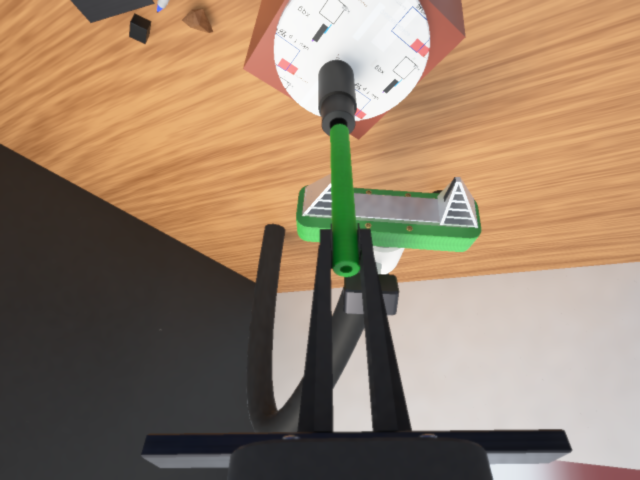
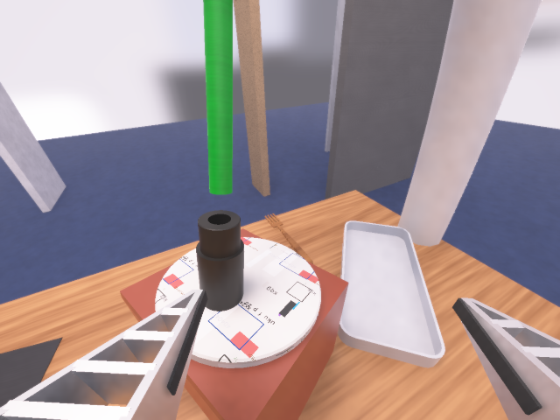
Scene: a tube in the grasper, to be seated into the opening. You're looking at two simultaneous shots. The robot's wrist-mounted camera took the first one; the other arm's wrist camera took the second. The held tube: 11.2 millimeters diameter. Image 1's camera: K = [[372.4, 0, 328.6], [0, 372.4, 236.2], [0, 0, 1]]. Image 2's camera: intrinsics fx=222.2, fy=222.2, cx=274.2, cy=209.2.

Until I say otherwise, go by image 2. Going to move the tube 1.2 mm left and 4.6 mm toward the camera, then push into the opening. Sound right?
No. Tilt the tube's back end 7 degrees toward the camera, pivoting on its leading end. Then make that move, and push it straight in.
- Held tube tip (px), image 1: (339, 132)
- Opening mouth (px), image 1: (338, 124)
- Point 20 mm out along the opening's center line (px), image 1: (339, 147)
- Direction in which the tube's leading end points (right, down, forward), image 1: [-0.01, -0.75, 0.67]
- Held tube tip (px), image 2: (221, 191)
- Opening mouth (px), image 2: (219, 219)
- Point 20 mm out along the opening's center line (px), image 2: (218, 181)
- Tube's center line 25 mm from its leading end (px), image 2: (220, 139)
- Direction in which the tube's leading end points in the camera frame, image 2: [-0.06, 0.95, 0.32]
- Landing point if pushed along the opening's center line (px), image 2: (221, 214)
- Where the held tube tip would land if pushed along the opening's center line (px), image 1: (338, 118)
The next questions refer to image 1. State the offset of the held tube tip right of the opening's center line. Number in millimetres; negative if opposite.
0.4
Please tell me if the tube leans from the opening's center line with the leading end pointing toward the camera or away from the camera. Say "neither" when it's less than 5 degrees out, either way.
Away
